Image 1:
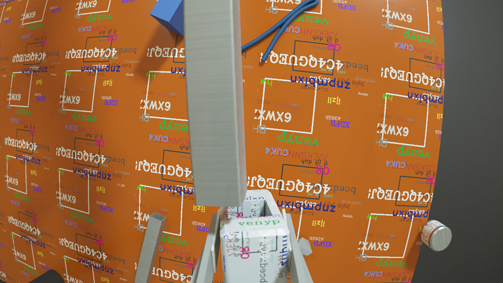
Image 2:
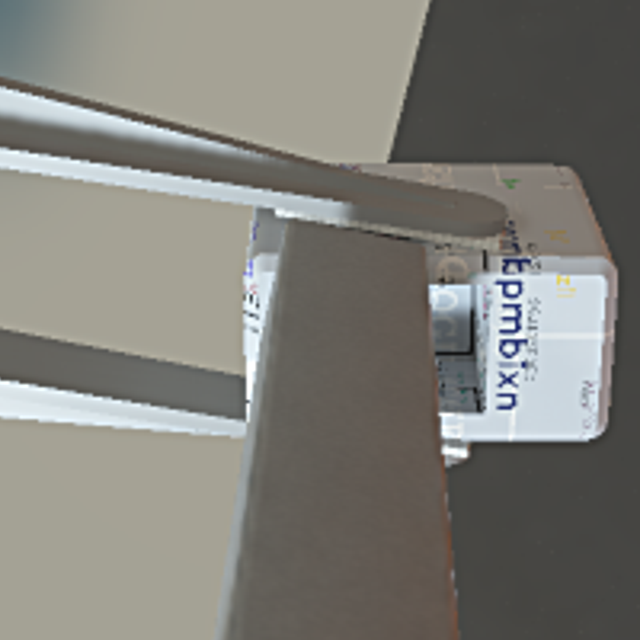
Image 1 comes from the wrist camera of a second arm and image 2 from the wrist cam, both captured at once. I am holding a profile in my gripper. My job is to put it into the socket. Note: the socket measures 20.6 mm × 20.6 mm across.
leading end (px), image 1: (222, 197)
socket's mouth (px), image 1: (248, 208)
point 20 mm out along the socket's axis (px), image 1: (247, 169)
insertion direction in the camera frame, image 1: [0.02, 0.98, 0.17]
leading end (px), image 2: (342, 297)
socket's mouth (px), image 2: (418, 349)
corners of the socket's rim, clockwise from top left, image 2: (350, 283), (491, 285), (485, 413), (348, 412)
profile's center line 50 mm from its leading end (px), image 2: (336, 445)
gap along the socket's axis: 11 mm
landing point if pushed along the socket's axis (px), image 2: (342, 270)
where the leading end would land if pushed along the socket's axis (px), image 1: (223, 219)
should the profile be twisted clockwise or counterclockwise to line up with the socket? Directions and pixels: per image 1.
counterclockwise
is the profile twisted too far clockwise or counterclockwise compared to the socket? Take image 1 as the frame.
clockwise
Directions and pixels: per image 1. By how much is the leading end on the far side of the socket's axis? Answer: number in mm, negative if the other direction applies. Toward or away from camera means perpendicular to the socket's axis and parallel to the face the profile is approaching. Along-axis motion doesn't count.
-12
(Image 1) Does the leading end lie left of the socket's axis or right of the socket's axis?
left
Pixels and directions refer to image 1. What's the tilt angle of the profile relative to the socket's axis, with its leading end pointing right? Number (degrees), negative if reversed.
+1.2
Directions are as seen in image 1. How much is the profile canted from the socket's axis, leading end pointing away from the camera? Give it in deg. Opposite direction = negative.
+1.2
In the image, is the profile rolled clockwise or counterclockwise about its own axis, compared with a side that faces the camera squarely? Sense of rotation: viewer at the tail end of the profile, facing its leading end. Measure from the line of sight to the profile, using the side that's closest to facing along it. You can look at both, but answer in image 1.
clockwise
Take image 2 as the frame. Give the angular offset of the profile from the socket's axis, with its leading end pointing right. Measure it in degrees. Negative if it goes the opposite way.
+1.0
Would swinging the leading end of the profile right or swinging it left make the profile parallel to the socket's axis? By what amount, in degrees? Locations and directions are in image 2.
left, 1.0°
